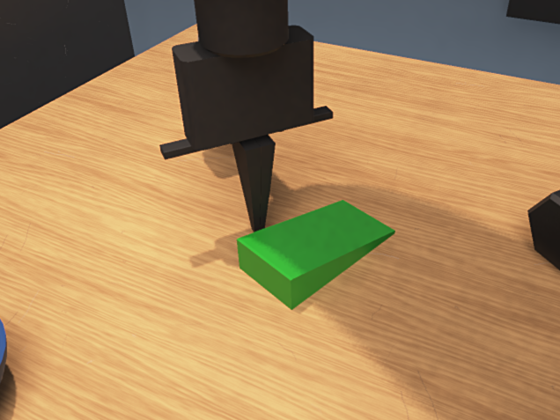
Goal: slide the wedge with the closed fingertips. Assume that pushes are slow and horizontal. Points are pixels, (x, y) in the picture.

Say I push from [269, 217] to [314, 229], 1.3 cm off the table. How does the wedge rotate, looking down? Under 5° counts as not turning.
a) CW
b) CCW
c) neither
a
